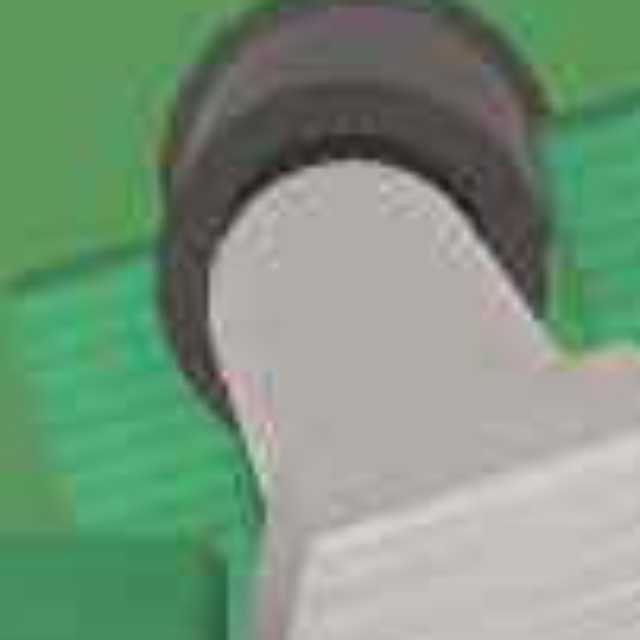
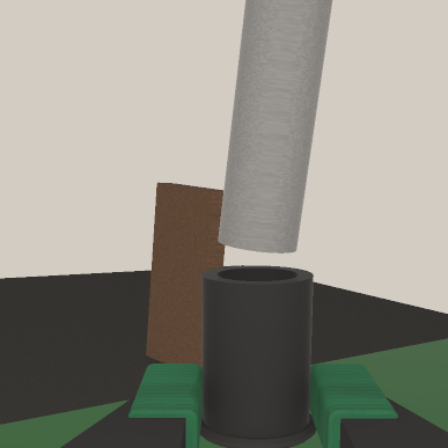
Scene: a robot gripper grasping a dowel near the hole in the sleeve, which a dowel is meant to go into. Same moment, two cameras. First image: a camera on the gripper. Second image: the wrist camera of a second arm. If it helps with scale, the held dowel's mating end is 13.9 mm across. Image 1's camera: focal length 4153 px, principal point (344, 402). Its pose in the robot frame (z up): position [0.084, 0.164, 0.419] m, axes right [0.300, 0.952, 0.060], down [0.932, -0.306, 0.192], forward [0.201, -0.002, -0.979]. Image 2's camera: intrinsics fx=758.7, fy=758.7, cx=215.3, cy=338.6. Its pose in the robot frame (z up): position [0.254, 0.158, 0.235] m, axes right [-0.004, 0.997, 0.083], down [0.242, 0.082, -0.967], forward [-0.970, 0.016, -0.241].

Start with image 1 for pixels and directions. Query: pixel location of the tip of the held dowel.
(349, 302)
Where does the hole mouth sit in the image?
(351, 276)
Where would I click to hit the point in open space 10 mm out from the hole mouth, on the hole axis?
(348, 318)
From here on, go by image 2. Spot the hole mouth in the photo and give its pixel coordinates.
(257, 274)
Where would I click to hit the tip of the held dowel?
(257, 245)
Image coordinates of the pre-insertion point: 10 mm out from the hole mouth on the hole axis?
(257, 217)
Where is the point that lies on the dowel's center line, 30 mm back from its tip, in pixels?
(280, 65)
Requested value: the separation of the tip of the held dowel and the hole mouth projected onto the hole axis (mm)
5.2 mm
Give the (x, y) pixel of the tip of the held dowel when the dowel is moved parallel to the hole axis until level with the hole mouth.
(256, 274)
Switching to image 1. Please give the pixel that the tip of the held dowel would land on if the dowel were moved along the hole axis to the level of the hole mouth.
(351, 281)
